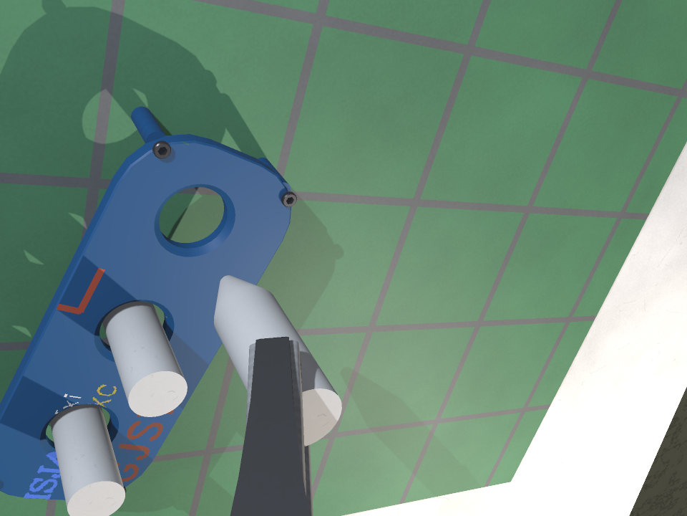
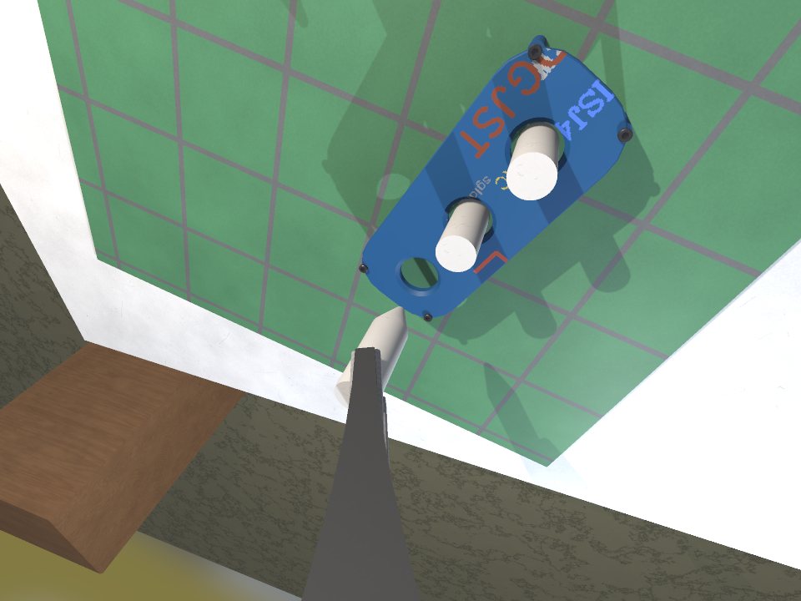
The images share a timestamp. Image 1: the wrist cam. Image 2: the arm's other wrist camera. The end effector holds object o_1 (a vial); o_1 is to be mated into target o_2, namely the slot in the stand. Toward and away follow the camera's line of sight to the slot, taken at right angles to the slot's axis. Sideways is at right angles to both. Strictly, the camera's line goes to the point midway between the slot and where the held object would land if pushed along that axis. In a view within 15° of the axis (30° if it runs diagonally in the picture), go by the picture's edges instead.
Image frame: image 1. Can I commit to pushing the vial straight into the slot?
Yes. It's lined up and straight, so guide it straight in.
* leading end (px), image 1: (227, 281)
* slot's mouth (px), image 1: (195, 221)
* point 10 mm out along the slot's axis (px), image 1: (207, 241)
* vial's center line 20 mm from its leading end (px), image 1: (258, 335)
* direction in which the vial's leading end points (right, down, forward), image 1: [-0.43, -0.52, 0.74]
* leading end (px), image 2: (400, 310)
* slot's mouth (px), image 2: (417, 276)
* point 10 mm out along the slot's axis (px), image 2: (410, 289)
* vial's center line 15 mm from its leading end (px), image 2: (387, 335)
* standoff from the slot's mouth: 26 mm
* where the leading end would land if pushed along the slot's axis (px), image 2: (418, 274)
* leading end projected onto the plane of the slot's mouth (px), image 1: (194, 225)
